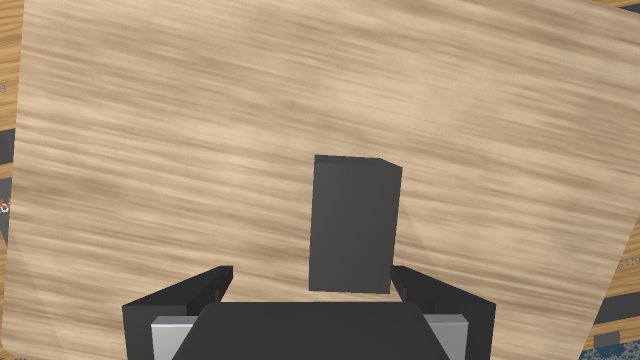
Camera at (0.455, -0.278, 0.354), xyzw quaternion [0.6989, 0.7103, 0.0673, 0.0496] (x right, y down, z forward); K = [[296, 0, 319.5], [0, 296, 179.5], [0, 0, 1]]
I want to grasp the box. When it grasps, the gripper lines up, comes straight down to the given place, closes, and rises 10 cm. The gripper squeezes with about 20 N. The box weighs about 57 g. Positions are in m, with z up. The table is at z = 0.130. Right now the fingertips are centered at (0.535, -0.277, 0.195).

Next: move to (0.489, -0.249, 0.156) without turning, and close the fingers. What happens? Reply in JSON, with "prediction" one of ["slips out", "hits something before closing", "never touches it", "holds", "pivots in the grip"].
{"prediction": "holds"}

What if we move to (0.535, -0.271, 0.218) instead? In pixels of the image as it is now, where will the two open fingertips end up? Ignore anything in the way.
(233, 293) and (413, 292)
